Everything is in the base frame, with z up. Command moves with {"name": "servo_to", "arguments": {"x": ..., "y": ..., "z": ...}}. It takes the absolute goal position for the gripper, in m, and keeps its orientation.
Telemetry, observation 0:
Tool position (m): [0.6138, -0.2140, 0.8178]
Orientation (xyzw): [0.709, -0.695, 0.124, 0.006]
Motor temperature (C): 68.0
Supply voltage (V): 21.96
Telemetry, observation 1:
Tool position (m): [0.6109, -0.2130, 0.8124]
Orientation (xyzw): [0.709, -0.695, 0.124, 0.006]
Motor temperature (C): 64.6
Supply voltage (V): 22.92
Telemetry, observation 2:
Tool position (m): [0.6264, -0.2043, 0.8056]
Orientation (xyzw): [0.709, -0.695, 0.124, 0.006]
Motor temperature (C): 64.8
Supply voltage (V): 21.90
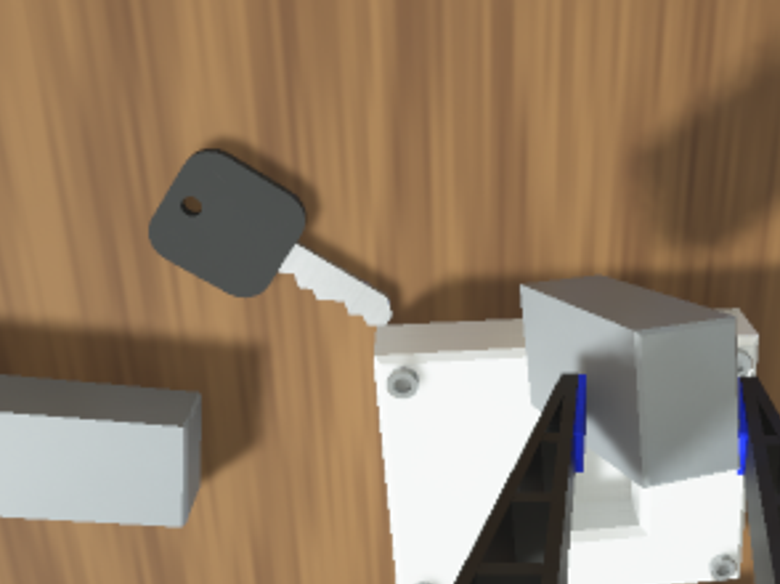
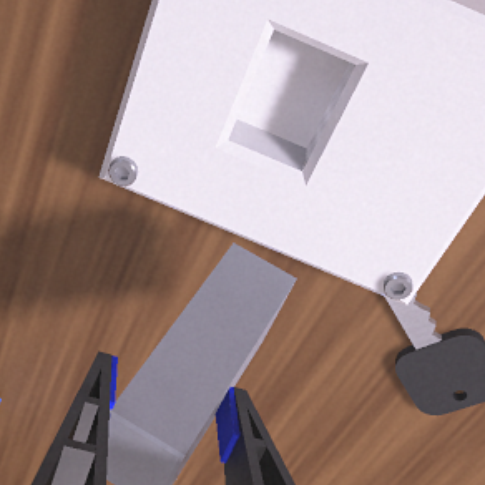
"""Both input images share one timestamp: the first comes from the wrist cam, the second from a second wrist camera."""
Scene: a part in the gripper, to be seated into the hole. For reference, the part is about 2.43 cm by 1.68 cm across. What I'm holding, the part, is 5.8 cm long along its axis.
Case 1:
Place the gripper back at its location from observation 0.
{"name": "servo_to", "arguments": {"x": 0.6138, "y": -0.2140, "z": 0.8178}}
